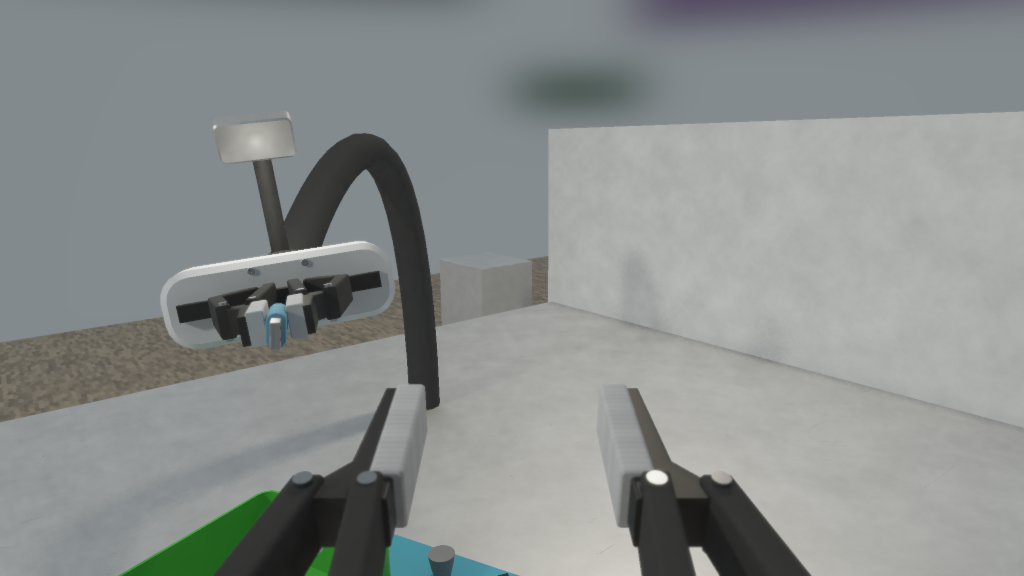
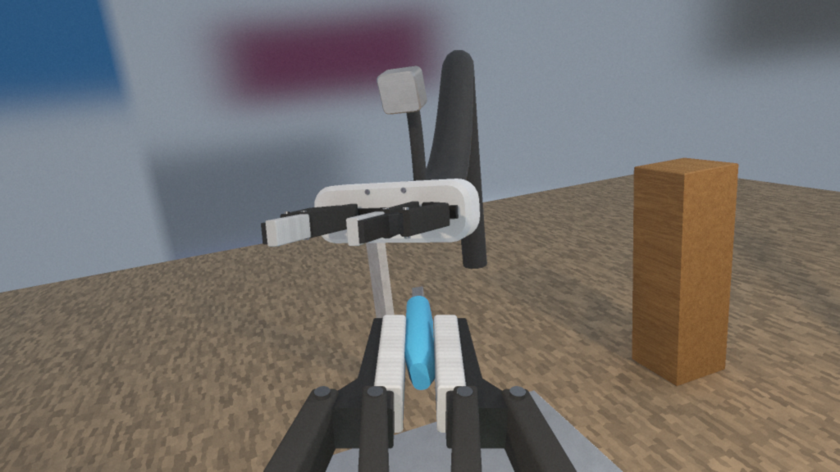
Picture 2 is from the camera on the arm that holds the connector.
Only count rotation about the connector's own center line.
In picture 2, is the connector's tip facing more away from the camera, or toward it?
Away
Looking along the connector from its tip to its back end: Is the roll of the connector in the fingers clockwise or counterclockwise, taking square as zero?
Clockwise
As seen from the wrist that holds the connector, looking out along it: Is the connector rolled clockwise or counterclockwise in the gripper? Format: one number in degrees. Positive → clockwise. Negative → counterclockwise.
-10.7
